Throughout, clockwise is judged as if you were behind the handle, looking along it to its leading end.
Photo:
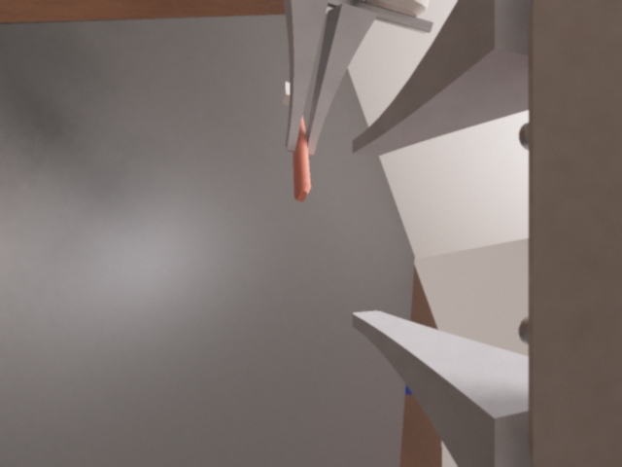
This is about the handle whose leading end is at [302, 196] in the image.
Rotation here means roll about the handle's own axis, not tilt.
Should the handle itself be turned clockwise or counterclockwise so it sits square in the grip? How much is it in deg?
clockwise, 6°
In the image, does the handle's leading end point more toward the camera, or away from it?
toward
